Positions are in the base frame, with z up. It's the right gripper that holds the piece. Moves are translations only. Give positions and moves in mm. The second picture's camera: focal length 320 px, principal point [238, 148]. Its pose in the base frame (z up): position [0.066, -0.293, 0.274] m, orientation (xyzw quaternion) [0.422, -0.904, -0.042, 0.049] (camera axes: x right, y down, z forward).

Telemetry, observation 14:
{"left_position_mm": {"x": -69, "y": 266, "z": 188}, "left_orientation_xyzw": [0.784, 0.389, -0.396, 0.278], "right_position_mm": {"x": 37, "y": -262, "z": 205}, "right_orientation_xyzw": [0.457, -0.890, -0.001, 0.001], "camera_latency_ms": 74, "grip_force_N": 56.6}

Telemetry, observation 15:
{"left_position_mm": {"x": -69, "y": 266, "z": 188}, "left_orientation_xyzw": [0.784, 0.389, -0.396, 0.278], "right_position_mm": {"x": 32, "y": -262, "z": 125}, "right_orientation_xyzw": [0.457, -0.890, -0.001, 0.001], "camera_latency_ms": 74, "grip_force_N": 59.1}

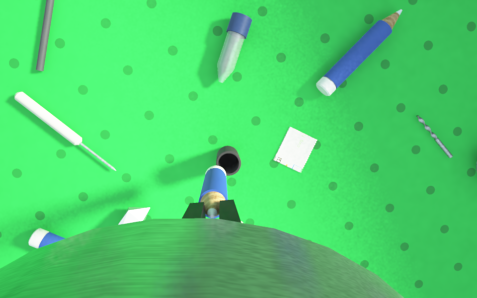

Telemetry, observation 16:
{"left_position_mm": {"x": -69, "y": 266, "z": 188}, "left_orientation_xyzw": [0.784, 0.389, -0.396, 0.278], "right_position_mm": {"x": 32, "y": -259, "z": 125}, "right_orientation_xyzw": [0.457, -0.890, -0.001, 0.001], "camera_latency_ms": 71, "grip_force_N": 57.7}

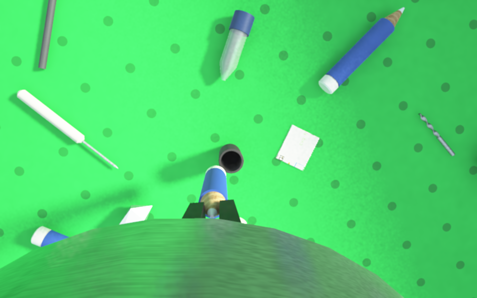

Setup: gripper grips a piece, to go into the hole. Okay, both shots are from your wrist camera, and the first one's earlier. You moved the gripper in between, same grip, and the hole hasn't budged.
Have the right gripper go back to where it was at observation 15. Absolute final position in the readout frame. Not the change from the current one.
{"x": 32, "y": -262, "z": 125}
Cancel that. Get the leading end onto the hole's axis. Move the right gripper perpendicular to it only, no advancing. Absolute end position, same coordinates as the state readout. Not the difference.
{"x": 32, "y": -274, "z": 125}
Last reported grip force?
57.7 N
